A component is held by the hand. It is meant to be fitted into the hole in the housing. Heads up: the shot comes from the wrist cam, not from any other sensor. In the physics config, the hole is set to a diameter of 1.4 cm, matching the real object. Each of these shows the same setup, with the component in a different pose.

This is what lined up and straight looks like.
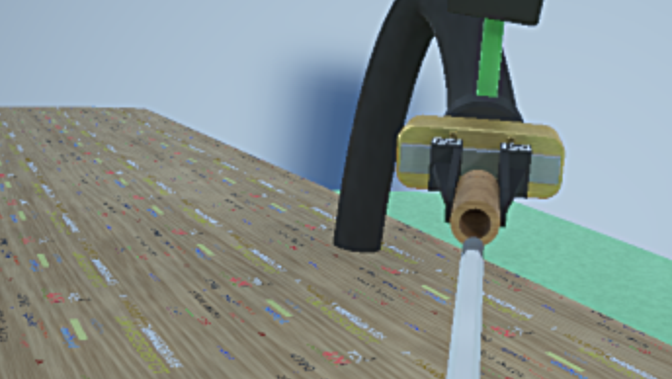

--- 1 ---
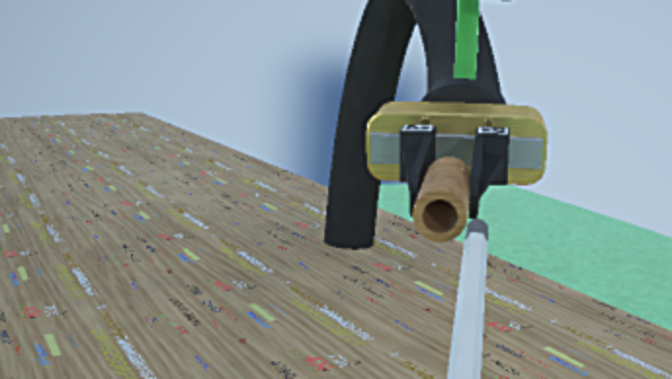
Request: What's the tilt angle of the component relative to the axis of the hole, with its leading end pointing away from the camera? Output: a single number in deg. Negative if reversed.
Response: -3
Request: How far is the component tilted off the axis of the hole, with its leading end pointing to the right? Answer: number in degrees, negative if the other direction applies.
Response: 0
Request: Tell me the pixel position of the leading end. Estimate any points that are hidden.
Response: (477, 227)

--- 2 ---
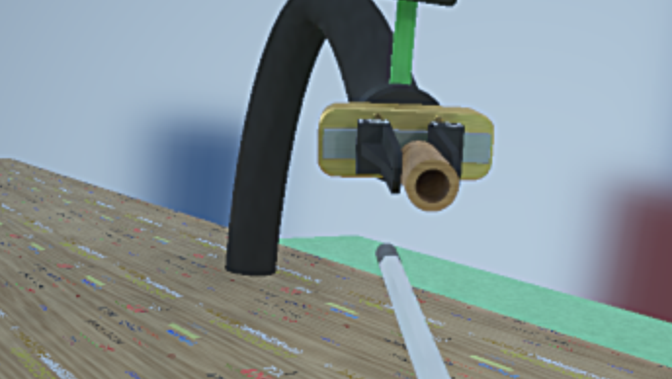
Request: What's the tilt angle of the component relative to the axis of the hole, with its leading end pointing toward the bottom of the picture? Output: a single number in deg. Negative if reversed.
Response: -3
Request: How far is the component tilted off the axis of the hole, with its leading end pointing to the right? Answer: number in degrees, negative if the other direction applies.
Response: -3
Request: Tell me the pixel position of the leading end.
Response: (385, 252)

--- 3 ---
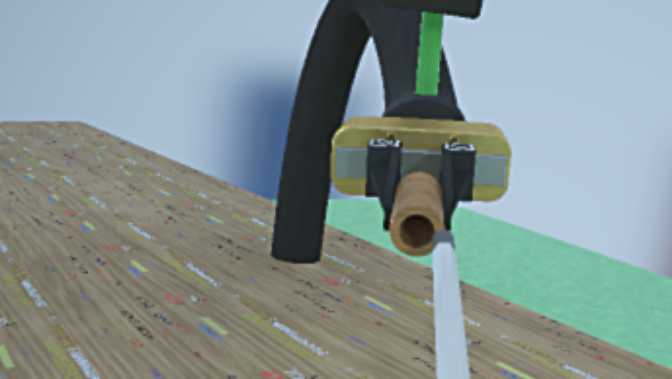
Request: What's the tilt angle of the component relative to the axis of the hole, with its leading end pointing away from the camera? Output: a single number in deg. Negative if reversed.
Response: -2
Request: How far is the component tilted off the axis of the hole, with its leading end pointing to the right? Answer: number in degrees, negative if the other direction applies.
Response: 0
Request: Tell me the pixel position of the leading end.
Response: (443, 239)

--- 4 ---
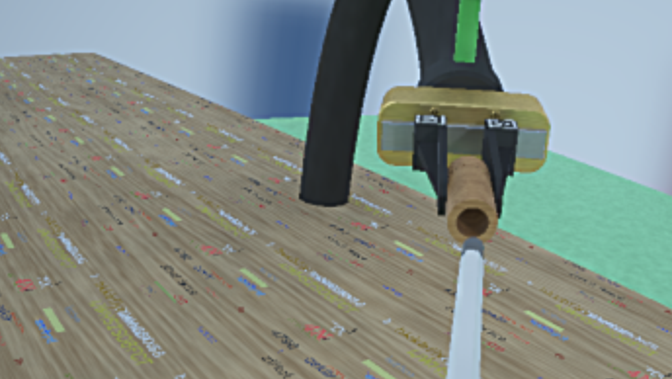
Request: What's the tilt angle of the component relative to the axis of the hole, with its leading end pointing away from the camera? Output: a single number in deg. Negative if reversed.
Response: 7
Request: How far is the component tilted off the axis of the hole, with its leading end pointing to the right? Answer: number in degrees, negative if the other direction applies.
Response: 3
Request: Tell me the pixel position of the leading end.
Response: (473, 246)

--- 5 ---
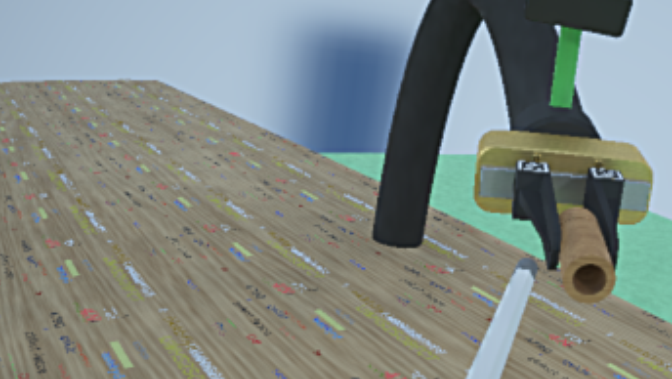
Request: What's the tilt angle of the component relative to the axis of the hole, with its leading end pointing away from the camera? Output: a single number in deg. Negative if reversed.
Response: 9
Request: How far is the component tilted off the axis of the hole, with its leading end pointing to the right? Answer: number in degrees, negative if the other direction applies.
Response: 8
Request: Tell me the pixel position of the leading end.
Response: (527, 267)

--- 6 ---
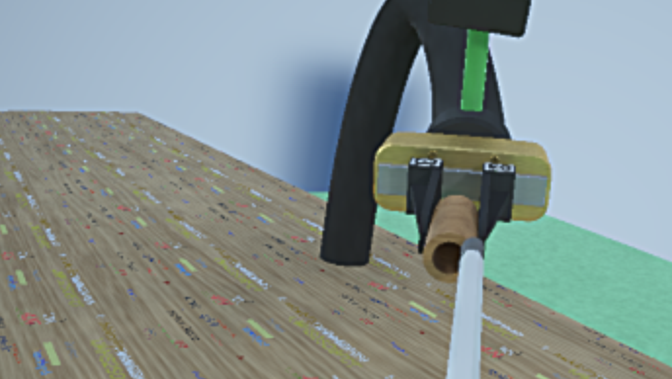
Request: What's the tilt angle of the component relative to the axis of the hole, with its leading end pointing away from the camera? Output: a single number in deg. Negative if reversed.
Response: 0
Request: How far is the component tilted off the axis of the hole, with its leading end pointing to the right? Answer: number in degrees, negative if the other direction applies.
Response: 0
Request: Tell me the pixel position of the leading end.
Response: (473, 246)

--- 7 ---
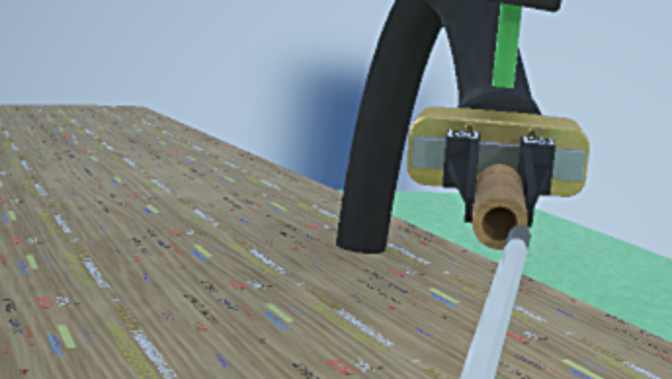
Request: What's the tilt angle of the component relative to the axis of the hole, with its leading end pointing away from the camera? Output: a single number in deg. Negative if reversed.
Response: -2
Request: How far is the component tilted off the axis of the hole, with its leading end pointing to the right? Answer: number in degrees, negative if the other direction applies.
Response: 8
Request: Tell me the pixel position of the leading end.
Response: (520, 235)
